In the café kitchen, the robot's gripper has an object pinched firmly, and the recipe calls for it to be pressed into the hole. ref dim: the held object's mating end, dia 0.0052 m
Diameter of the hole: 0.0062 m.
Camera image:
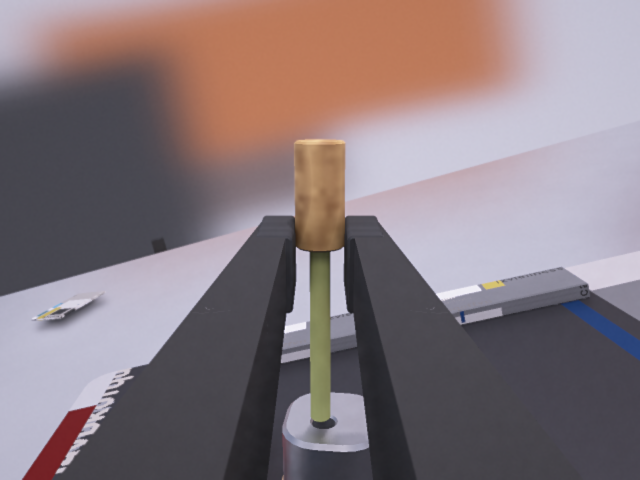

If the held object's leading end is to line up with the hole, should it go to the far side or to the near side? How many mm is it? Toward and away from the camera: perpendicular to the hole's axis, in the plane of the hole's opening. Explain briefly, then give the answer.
Leading end at x=320, y=417, hole at x=323, y=421
Gap along the axis ≈ 2.0 mm
Pushed straight in, it lands at x=320, y=424
Its miss has a component of 3.4 px to the near side
Scale that way ≈ 2.13 px/mm
Offset = 3.4 / 2.13 = 1.6 mm
So: 1.6 mm to the far side

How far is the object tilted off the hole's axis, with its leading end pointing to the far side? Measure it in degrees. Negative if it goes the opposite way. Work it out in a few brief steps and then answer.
Leading end at x=320, y=417
50 mm back along its center line: x=319, y=231
If it were straight, that would be at x=320, y=233
The difference has a component of 2.1 px to the far side
At about 1.04 px/mm, that's 2.1 / 1.04 = 2.0 mm
Its back end leans asin(2.0 / 50) = 2° that way, so its leading end points to the near side
So: -2
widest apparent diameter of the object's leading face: 16 px
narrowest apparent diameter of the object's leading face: 8 px
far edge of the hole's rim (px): x=323, y=414
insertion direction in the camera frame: [0.00, 0.96, 0.26]
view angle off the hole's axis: 58 degrees
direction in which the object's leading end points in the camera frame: [0.00, 0.97, 0.22]
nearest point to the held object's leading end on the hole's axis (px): x=323, y=414
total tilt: 2 degrees
